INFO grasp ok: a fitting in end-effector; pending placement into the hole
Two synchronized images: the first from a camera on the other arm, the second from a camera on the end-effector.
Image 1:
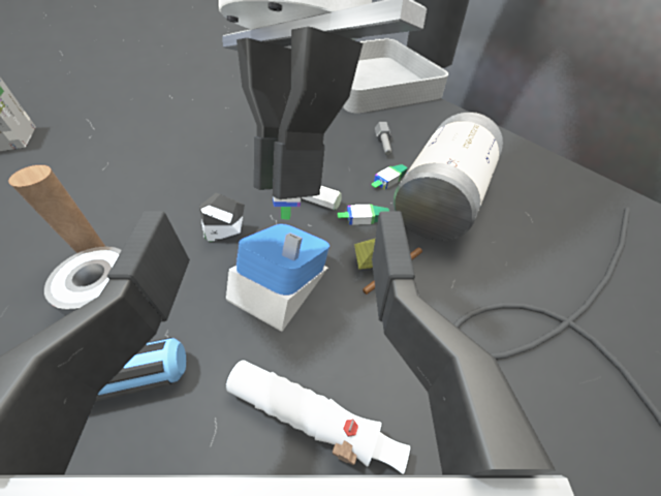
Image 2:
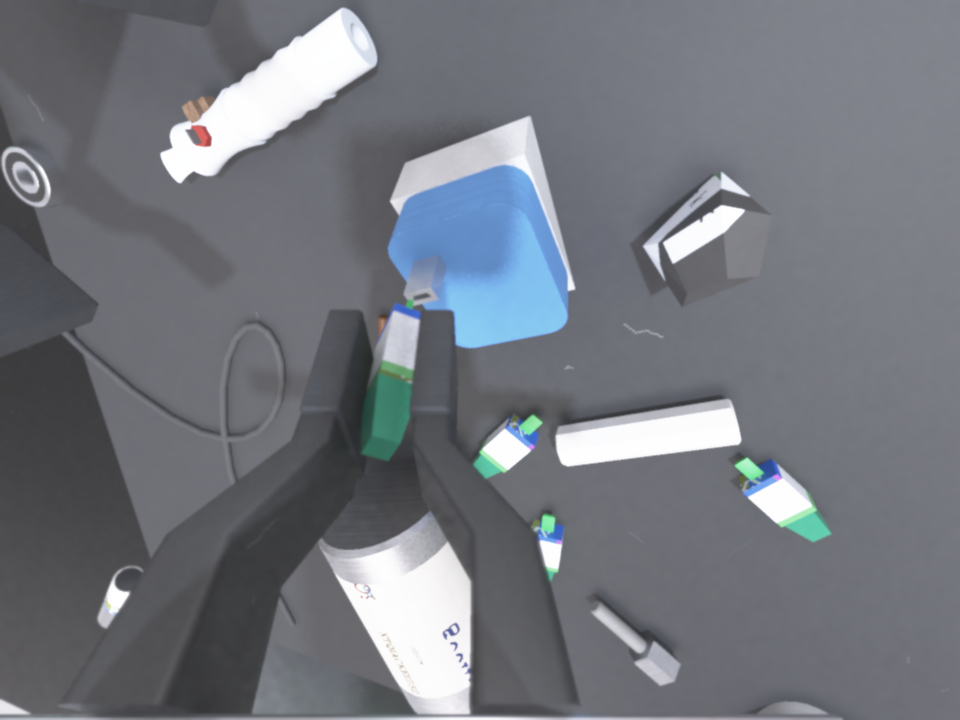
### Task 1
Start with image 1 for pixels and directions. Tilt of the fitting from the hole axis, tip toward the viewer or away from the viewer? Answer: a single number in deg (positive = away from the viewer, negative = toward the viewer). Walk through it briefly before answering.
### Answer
If it were straight, the fitting would be seen about 68° from end-on
It's seen about 69° from end-on
Its tail end leans 69 - 68 = 1° away from the viewer, so its tip points toward the viewer
Answer: -1

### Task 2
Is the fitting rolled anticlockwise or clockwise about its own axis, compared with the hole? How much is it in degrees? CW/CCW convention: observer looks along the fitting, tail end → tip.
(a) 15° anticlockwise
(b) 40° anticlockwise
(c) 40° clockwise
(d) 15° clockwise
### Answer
b

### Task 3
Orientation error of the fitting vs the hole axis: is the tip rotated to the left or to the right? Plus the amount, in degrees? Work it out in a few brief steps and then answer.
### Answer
Tip at (285, 218)
10 mm back along its center line: (286, 200)
If it were straight, that would be at (288, 201)
The difference has a component of 2.5 px to the left
At about 1.97 px/mm, that's 2.5 / 1.97 = 1.3 mm
Its tail end leans asin(1.3 / 10) = 7° that way, so its tip points to the right
Answer: 7° right

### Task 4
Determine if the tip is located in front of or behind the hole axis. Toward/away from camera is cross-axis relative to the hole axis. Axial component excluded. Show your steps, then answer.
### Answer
Image 1: tip at (285, 218), hole at (294, 236)
Image 2: tip at (408, 306), hole at (421, 297)
Let g be the gap along the axis, d the offset away from image 1's camera, and s the offset to the right in image 1
s ≈ -6.2 mm
In image 1 it looks 8.1 mm out along the axis: 0.91 g + 0.42 d + 0.01 s = 8.1
In image 2 it looks -2.4 mm across the axis (right is positive): 0.93 d - 0.36 s = -2.4
Solving: g = 11.3 mm, d = -5.0 mm
Answer: in front
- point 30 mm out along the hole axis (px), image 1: (304, 184)
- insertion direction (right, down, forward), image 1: [-0.22, 0.88, 0.42]
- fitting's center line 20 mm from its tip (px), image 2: (396, 367)
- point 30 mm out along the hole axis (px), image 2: (396, 388)
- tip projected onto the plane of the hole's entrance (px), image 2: (417, 274)
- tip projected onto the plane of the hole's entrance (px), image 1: (282, 238)

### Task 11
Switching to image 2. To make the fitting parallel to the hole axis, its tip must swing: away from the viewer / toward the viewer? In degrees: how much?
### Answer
7° toward

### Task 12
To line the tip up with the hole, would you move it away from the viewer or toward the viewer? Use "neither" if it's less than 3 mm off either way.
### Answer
away

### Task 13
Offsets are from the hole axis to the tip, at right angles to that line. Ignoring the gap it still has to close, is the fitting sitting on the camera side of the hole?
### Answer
Yes

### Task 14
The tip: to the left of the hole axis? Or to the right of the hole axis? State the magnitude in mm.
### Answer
2.5 mm left
